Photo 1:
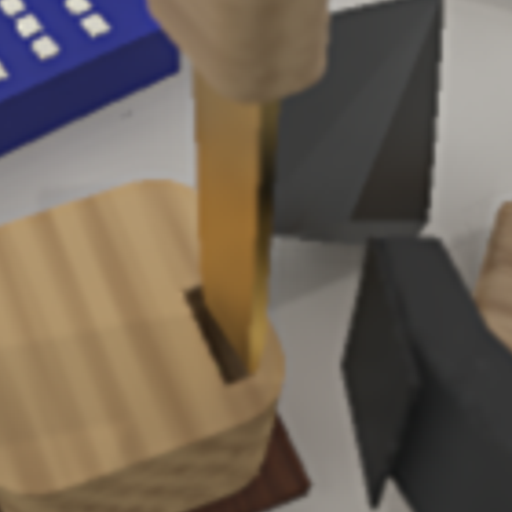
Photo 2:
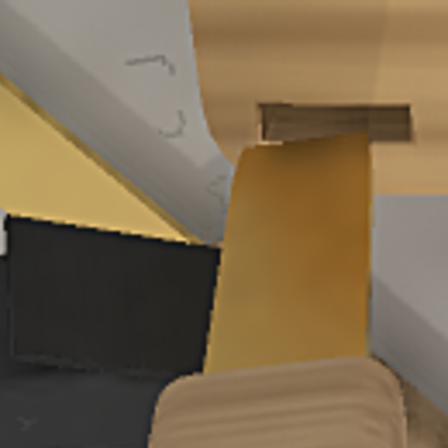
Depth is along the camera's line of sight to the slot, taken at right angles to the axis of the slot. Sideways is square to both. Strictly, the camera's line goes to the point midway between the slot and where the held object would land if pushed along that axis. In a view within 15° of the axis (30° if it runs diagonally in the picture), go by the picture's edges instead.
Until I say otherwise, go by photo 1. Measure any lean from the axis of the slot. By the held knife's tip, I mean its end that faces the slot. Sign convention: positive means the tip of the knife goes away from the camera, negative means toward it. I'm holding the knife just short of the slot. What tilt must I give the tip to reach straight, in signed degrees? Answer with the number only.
6
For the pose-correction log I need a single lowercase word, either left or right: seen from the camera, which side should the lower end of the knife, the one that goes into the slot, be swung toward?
left
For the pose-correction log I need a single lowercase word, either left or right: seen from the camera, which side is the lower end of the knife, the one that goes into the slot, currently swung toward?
right
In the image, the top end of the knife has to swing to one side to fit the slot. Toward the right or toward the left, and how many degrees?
Toward the right, 3°
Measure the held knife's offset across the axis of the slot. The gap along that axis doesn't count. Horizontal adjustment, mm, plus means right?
-2.0 mm
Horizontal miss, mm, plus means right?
2.0 mm
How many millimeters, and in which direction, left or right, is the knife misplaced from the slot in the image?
2.0 mm, right
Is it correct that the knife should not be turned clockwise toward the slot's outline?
No
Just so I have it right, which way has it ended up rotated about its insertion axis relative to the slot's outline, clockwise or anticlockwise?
Anticlockwise
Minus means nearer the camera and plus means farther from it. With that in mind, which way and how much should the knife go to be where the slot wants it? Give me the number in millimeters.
+2.0 mm
